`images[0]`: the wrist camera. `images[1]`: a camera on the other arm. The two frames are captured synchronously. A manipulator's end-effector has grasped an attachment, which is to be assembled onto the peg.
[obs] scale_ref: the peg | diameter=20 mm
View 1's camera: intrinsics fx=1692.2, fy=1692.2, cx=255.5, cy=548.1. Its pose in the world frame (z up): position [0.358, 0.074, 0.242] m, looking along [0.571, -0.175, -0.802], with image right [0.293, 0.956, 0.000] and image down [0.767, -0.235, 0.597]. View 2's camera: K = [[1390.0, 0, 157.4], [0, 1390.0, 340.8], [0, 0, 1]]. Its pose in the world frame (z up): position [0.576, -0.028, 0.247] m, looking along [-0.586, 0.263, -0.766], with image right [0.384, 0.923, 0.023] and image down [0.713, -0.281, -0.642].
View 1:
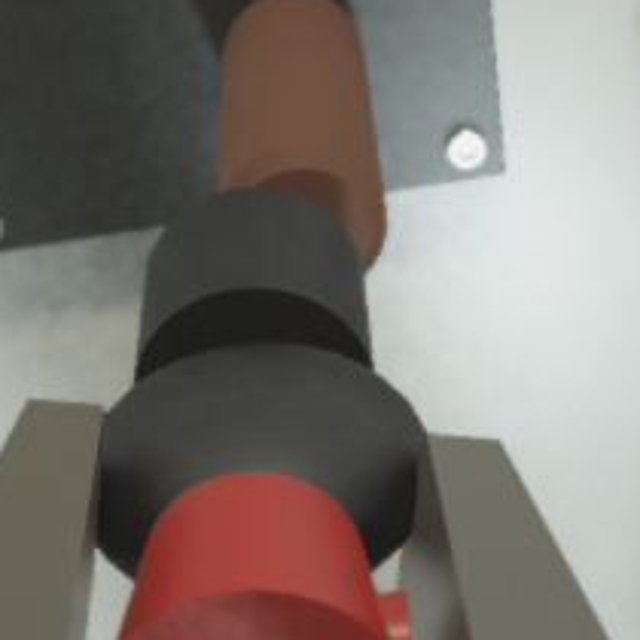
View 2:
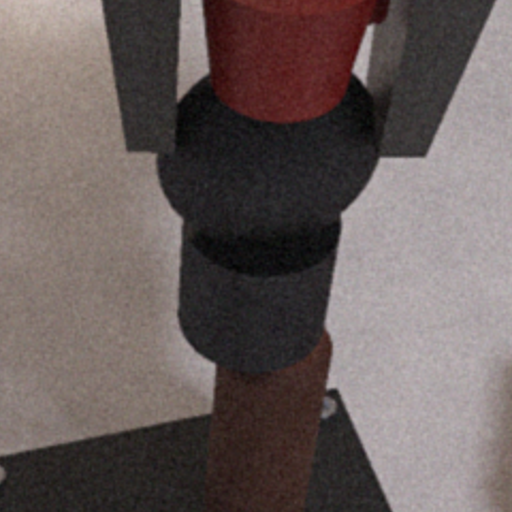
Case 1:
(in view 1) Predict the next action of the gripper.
Move the attachment 5.5 mm right and 2.2 mm toward the camera. Then guide it straight on.
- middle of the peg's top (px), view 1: (302, 233)
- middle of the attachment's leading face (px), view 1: (254, 288)
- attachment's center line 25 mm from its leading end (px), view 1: (254, 407)
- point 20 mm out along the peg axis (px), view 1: (306, 318)
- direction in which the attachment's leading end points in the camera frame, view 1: [0.00, -0.60, 0.80]
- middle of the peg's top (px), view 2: (276, 337)
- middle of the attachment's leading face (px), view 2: (251, 316)
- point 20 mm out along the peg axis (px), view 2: (287, 257)
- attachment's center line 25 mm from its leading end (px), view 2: (263, 209)
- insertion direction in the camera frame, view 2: [-0.02, 0.64, 0.77]
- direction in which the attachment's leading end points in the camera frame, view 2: [-0.02, 0.64, 0.77]
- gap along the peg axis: 8.7 mm
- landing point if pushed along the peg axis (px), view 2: (247, 349)
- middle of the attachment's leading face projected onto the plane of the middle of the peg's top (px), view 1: (254, 252)
